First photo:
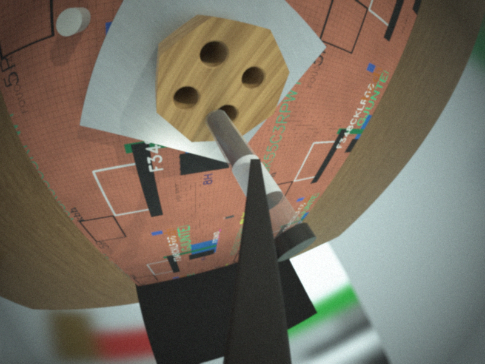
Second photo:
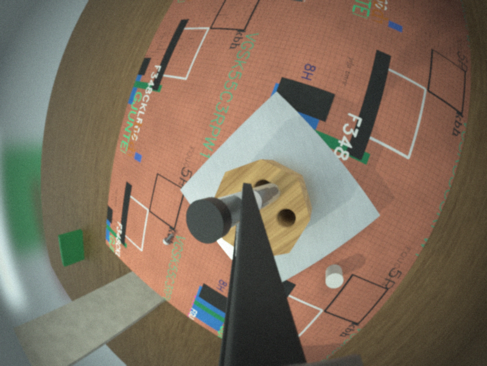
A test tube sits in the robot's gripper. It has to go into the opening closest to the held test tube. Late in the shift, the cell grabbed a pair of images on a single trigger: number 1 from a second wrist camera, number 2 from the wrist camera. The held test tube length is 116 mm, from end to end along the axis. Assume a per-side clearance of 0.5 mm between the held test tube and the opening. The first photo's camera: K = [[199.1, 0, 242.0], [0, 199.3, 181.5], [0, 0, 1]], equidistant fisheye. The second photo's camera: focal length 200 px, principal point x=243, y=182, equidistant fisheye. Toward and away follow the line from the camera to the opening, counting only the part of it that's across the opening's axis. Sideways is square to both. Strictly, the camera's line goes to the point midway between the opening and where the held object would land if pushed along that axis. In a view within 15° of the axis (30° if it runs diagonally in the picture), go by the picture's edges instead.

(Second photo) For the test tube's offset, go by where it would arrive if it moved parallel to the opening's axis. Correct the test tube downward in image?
No
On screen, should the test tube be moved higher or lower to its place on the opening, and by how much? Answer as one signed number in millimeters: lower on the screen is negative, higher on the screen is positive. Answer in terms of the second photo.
+6.7 mm
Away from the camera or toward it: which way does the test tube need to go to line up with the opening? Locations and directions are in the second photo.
away
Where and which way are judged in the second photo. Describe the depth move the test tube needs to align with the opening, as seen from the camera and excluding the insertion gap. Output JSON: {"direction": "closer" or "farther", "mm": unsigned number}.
{"direction": "farther", "mm": 7.0}
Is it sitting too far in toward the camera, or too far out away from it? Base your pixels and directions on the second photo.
Too far in toward the camera
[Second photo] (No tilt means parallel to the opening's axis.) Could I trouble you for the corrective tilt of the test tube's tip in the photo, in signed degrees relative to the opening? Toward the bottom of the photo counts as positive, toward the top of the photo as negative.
-1.8°
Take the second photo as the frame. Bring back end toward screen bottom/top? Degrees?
Toward screen bottom, 1.8°
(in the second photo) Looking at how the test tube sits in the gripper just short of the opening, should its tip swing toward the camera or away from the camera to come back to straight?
Its tip should swing 1.8° away from the camera.
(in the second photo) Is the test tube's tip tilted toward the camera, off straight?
Yes.
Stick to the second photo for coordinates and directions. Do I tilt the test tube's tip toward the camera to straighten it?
No.
